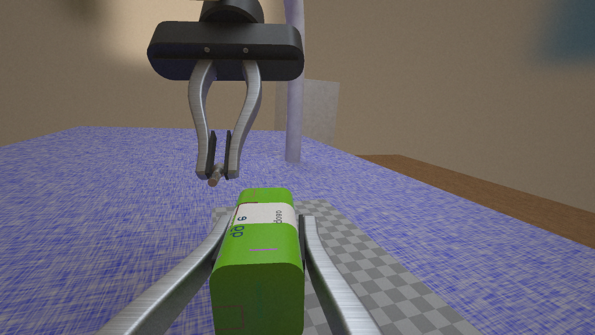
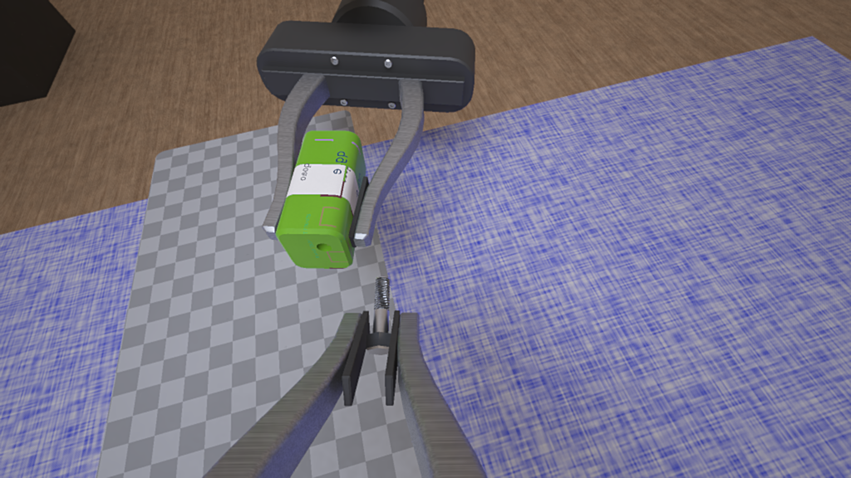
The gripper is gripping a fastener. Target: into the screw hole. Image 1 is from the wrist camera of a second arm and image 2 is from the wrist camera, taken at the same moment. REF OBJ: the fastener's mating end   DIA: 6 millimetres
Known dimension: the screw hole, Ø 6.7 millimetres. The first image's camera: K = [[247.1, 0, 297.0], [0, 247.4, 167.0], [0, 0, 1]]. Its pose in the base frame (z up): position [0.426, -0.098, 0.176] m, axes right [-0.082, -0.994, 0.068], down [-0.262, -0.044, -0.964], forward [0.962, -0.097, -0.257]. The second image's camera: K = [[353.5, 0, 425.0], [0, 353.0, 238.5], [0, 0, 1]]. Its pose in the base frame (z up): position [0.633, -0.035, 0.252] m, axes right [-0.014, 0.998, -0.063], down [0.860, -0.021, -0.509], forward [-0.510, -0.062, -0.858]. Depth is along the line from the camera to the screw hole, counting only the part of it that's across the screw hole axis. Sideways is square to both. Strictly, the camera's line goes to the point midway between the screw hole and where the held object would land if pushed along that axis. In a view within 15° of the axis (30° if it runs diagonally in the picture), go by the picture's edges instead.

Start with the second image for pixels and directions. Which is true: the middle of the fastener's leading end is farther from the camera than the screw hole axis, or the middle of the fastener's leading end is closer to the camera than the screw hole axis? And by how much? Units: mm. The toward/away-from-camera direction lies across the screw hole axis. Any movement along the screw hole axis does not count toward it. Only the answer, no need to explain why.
14.7 mm closer

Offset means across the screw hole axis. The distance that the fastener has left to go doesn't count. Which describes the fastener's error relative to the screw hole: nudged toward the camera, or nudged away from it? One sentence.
It's nudged toward the camera.

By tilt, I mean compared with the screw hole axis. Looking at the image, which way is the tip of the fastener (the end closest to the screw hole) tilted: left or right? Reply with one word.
left

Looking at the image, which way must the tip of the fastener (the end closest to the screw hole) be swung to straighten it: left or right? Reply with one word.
right

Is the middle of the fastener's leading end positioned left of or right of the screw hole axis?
right

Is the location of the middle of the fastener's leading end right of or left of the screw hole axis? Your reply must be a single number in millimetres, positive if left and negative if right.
-26.0
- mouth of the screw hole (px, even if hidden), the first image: (257, 207)
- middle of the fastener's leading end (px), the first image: (212, 182)
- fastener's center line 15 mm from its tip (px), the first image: (216, 174)
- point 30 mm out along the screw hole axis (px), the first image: (260, 187)
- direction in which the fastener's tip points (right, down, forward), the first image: [0.12, 0.30, -0.95]
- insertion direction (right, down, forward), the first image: [0.08, 0.30, -0.95]
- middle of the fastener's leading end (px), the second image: (382, 279)
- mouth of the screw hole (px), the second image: (324, 247)
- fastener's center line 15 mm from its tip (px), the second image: (381, 314)
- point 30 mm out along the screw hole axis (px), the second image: (311, 310)
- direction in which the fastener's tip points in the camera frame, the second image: [-0.03, -0.84, 0.54]
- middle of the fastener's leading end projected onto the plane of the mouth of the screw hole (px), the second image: (386, 238)
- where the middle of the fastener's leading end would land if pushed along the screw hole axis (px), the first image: (203, 195)
